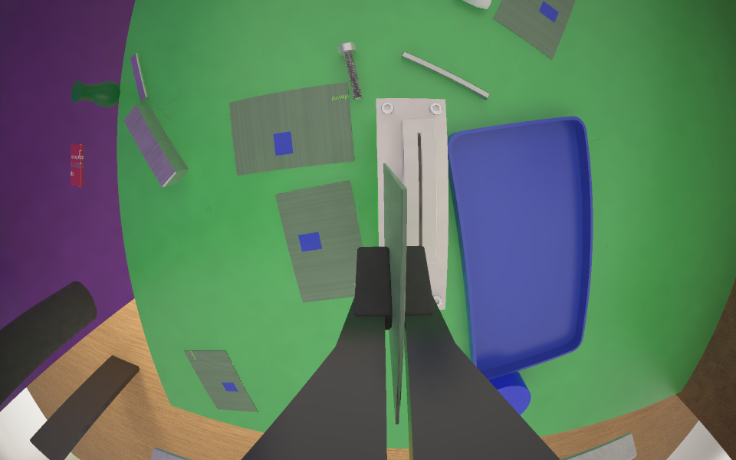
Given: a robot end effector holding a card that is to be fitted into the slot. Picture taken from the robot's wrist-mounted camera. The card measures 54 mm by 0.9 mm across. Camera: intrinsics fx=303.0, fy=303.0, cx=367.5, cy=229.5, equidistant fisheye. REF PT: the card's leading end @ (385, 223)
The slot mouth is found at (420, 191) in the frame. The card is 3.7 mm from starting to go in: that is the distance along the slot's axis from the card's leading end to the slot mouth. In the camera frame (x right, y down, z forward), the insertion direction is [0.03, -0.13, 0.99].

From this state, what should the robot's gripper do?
Swing the card's tail end 8° toward the top of the picture, pivoting on its leading end. Shift the card 16.4 mm to the right and 14.6 mm toward the top of the picture. Then slide it straight in.
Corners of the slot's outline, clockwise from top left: (417, 134), (420, 135), (422, 247), (419, 247)
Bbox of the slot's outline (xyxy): [417, 134, 422, 247]
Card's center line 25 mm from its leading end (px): (387, 239)
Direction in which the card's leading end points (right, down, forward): [0.02, -0.26, 0.96]
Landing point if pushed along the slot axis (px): (384, 222)
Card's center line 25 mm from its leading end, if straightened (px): (386, 231)
